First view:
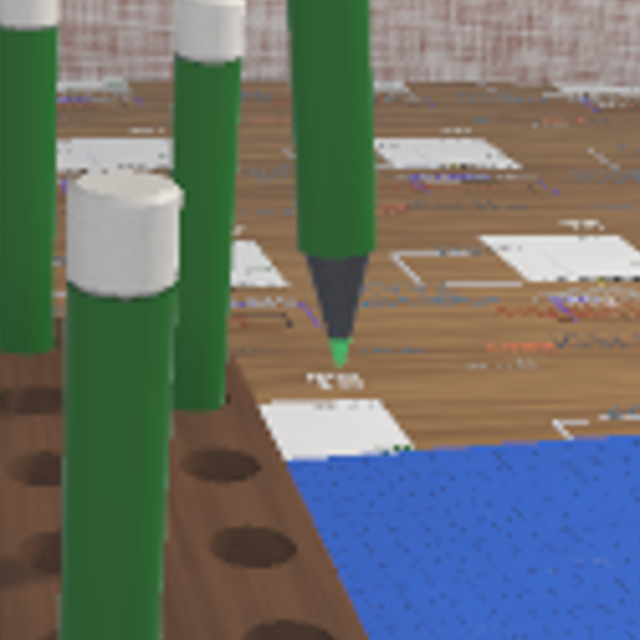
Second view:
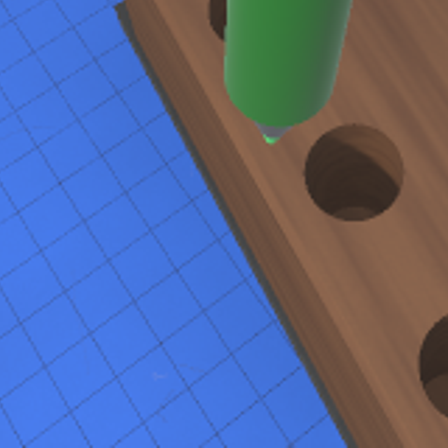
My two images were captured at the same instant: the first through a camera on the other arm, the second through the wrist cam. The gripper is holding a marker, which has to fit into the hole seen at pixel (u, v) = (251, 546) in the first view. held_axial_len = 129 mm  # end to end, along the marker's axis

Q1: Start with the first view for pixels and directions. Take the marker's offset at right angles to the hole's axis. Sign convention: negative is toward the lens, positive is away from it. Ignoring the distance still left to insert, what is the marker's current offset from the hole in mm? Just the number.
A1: 4.7
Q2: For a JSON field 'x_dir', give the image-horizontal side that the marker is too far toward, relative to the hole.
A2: right
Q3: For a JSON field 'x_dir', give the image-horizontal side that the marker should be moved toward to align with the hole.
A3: left
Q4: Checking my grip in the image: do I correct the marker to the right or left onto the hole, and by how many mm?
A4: Left, 13.1 mm
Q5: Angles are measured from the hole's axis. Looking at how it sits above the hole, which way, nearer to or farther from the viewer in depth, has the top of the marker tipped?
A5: Away from the viewer
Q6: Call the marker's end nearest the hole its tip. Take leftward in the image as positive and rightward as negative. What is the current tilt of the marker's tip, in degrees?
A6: -6°
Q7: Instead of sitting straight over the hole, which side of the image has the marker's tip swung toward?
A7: Right
